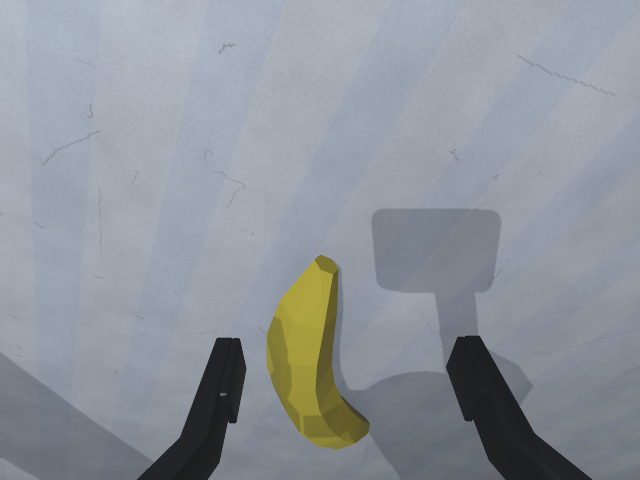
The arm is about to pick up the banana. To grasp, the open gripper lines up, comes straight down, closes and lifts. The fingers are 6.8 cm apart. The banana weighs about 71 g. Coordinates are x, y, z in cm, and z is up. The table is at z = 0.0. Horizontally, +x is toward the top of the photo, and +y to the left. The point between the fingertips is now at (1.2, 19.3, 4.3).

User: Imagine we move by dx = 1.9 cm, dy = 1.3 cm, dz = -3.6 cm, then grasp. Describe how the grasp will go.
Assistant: The fingers miss it, and close on air.

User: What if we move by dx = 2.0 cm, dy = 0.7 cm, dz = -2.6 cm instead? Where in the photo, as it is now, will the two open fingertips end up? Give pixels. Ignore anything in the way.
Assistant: (228, 254) and (419, 253)
